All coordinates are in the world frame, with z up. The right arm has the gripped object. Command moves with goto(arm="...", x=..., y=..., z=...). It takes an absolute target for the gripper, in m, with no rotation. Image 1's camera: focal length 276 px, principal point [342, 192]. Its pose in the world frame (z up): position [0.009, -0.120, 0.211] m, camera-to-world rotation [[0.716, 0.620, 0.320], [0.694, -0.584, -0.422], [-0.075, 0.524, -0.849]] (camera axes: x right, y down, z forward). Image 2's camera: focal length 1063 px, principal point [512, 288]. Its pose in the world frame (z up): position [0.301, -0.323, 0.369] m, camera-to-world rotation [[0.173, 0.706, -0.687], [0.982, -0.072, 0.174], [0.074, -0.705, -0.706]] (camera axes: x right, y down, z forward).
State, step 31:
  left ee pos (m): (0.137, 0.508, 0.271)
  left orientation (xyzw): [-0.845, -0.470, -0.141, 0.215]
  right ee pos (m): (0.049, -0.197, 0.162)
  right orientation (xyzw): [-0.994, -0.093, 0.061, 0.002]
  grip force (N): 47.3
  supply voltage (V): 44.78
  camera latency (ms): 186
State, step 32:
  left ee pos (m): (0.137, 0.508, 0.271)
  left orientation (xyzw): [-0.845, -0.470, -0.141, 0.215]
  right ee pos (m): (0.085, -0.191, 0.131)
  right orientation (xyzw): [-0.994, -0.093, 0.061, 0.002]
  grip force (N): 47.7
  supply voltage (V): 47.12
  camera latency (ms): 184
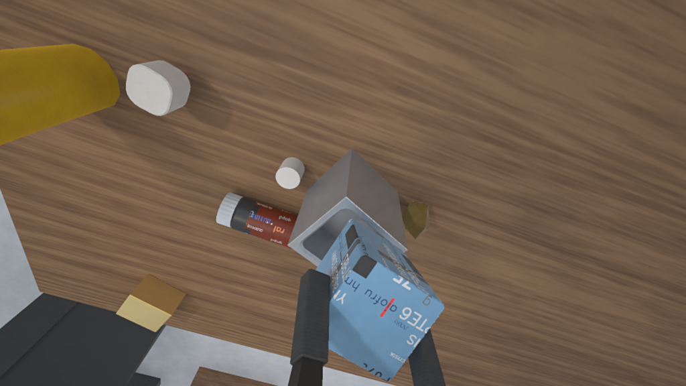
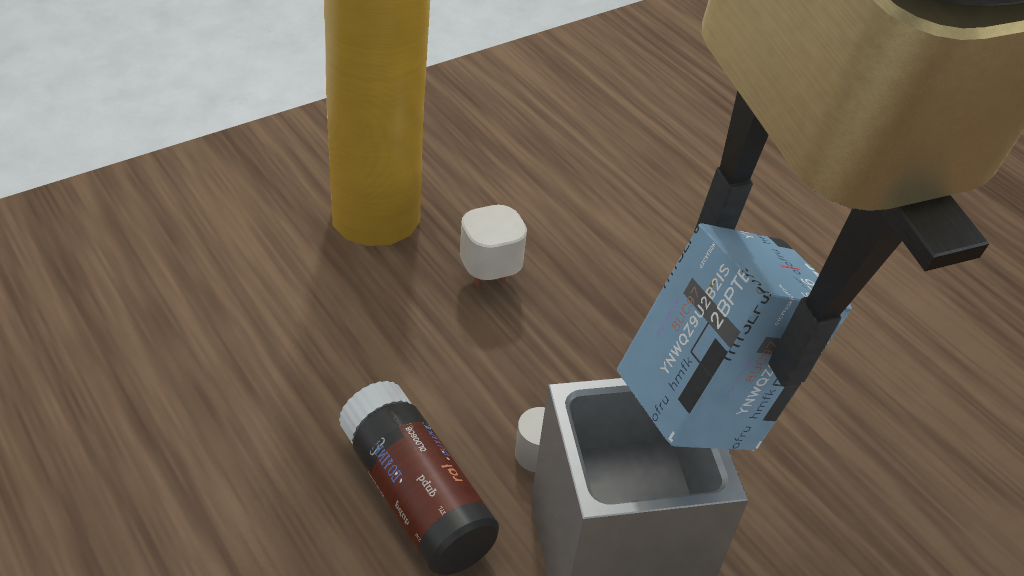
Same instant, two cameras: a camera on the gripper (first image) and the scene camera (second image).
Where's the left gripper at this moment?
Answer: (0.137, 0.508, 0.271)
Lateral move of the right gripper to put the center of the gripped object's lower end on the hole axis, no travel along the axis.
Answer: goto(arm="right", x=0.083, y=-0.202, z=0.131)
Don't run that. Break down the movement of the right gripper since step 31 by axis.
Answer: (0.036, 0.006, -0.031)
